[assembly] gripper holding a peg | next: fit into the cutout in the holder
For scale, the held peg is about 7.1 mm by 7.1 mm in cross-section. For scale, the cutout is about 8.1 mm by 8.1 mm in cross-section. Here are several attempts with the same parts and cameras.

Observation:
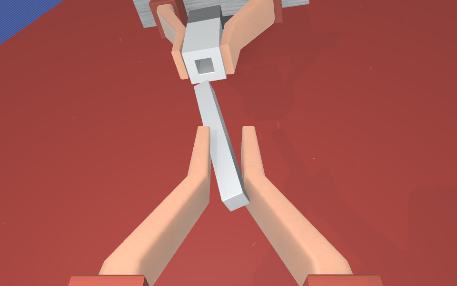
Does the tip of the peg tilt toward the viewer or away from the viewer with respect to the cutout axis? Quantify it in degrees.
4° away
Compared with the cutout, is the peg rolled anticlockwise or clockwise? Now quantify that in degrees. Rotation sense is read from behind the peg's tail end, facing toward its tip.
12° anticlockwise
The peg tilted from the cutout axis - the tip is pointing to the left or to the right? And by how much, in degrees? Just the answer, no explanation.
12° left
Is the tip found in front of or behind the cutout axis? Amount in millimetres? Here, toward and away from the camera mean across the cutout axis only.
1 mm behind
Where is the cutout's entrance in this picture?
(204, 66)
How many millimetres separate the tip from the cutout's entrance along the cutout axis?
16 mm

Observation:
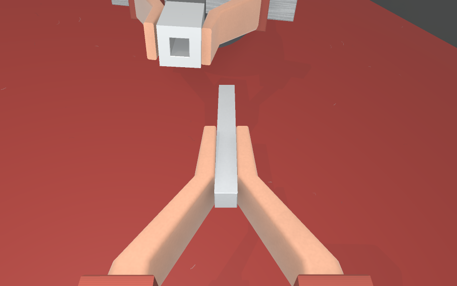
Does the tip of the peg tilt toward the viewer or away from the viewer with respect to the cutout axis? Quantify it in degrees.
1° away
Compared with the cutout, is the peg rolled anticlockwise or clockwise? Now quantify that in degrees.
3° anticlockwise
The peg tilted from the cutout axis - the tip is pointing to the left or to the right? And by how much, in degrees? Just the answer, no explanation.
1° right
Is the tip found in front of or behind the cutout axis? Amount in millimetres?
18 mm behind
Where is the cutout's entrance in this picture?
(179, 47)
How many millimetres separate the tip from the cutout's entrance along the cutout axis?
1 mm

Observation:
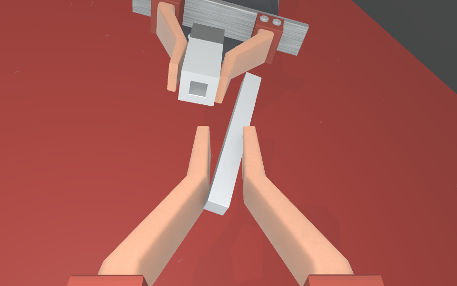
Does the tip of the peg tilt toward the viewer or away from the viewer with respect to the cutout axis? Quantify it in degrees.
5° toward
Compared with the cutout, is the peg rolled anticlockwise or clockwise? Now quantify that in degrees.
5° clockwise
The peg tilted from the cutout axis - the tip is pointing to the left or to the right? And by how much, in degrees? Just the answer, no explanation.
10° right
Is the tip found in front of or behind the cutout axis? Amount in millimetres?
13 mm in front
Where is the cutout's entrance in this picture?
(198, 89)
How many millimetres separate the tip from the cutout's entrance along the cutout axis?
6 mm

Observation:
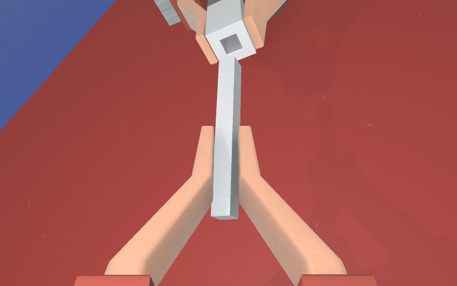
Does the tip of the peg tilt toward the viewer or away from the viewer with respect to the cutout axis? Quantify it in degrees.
20° toward
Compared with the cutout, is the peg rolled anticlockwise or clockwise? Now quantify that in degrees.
0°
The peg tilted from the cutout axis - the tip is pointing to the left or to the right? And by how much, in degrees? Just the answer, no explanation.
3° right
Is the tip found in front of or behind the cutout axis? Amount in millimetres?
2 mm in front
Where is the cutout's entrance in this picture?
(231, 44)
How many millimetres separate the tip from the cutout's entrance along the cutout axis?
18 mm

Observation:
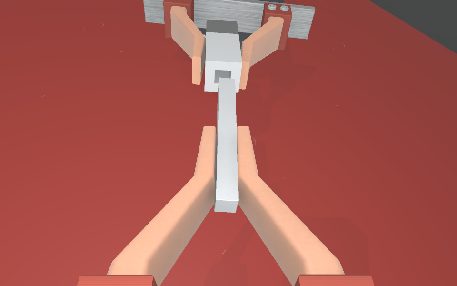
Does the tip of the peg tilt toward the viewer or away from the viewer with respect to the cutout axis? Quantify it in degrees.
1° toward
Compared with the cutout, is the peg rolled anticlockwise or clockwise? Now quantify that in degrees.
2° clockwise
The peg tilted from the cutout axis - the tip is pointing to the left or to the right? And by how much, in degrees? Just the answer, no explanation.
2° right
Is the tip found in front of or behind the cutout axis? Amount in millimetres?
7 mm in front
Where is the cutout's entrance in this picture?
(222, 77)
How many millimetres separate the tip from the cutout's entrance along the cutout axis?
17 mm
